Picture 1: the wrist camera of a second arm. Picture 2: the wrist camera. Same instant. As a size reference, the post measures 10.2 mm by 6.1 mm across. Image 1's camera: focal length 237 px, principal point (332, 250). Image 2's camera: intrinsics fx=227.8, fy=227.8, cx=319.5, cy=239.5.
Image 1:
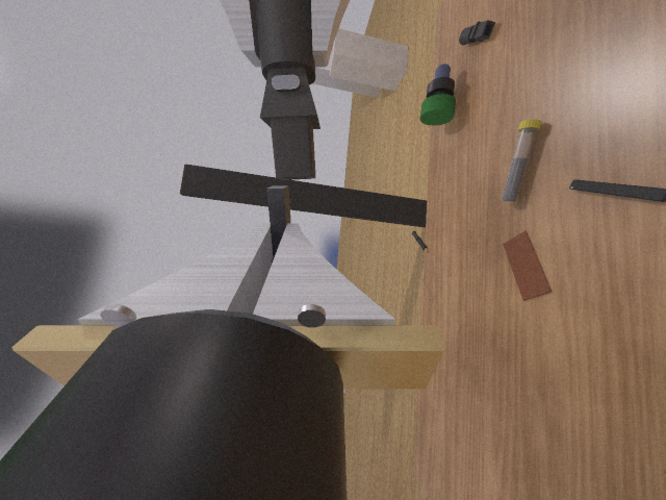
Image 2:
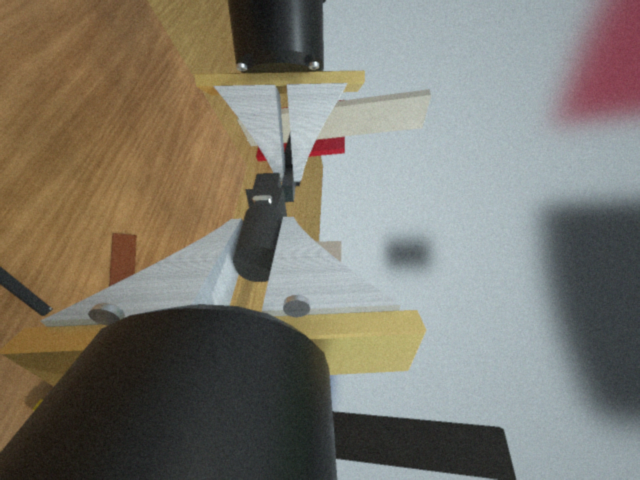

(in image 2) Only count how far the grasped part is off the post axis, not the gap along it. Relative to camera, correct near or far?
Far

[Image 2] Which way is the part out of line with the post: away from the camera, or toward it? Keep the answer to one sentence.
It is out of line toward the camera.

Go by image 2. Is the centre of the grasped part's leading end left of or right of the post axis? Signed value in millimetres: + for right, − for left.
-9.9

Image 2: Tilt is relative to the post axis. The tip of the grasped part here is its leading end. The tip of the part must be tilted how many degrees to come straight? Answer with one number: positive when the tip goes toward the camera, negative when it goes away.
-4°

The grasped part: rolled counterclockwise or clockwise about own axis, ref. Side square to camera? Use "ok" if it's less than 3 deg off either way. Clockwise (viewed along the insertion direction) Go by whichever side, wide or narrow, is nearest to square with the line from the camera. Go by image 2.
counterclockwise
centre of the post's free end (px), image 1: (278, 186)
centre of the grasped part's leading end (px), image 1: (297, 178)
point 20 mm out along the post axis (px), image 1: (273, 128)
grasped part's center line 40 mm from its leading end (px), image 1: (287, 42)
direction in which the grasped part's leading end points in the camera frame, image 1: [0.04, 0.97, 0.26]
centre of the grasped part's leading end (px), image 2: (270, 186)
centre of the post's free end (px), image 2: (287, 194)
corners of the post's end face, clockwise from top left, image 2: (281, 185), (292, 185), (293, 202), (283, 202)
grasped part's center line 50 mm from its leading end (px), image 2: (260, 253)
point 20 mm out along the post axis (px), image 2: (284, 211)
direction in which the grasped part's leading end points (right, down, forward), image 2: [-0.08, -0.67, 0.74]
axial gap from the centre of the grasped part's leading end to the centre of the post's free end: 3.3 mm
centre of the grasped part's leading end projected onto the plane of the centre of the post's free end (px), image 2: (271, 184)
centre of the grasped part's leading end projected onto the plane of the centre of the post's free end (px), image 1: (298, 188)

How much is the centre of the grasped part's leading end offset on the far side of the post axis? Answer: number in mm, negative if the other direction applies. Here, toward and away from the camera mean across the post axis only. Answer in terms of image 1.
-7.6

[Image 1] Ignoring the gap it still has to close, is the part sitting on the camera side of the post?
Yes
